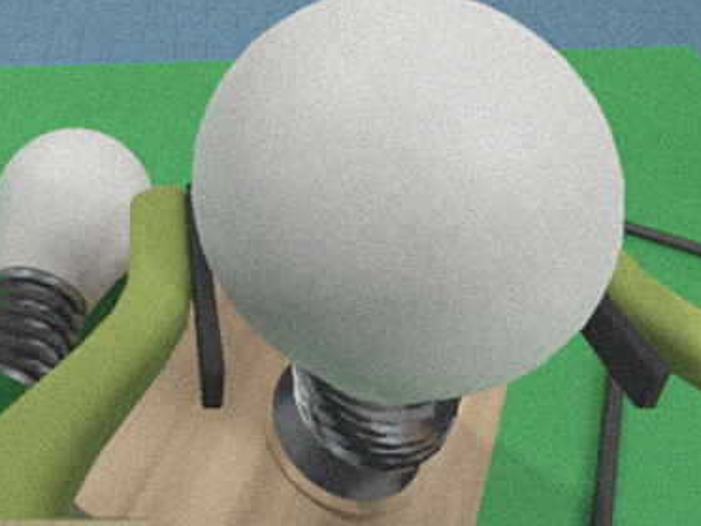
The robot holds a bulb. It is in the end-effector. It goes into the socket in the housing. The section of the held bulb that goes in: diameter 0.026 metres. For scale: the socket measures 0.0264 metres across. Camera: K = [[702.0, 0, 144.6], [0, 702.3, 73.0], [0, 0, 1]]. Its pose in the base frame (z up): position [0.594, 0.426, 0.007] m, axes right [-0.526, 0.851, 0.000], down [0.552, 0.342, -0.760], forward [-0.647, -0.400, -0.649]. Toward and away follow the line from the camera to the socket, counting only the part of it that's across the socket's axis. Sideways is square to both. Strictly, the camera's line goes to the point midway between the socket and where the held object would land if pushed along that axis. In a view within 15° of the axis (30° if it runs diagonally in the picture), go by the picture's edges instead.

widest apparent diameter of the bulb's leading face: 155 px
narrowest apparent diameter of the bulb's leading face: 132 px
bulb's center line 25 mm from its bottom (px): [378, 316]
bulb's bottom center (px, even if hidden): [373, 394]
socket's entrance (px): [347, 418]
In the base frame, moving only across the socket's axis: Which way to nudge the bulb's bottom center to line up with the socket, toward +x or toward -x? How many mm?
2 mm +x
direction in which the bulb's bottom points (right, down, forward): [0.18, 0.74, 0.65]
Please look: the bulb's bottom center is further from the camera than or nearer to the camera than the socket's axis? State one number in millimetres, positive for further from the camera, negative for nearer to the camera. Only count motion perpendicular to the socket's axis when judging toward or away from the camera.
2
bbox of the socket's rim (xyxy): [272, 348, 424, 501]
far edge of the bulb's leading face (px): [396, 335]
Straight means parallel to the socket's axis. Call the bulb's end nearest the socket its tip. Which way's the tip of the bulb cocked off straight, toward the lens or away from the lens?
Away
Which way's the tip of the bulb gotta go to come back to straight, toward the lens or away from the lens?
Toward
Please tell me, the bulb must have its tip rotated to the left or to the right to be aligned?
To the left.
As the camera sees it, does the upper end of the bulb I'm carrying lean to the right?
No
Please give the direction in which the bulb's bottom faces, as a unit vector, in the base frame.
[-0.10, 0.15, -0.98]
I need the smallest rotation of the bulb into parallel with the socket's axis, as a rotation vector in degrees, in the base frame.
[-8, -6, 0]
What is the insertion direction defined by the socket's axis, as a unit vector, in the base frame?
[0.00, 0.00, -1.00]
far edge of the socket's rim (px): [374, 359]
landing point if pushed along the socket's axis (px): [362, 417]
